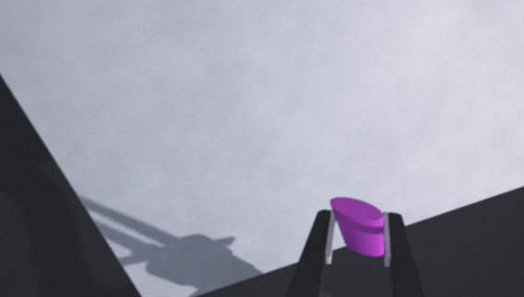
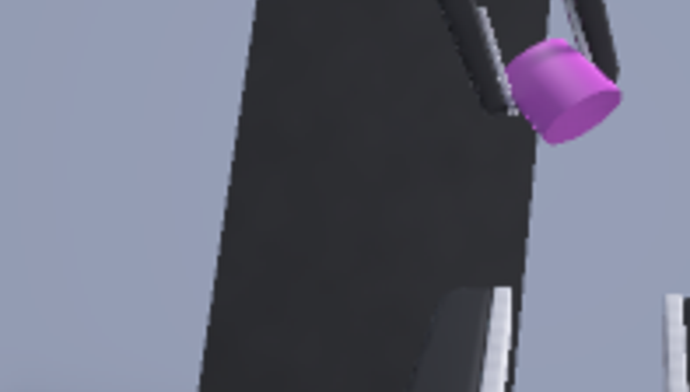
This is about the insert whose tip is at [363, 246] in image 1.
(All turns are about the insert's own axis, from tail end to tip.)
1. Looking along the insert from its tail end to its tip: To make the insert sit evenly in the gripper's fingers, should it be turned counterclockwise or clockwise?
Counterclockwise
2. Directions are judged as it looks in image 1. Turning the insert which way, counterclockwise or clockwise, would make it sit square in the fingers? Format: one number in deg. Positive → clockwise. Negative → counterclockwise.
-16
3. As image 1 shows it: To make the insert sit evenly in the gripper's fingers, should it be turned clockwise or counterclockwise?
Counterclockwise
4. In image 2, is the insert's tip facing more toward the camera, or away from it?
Toward
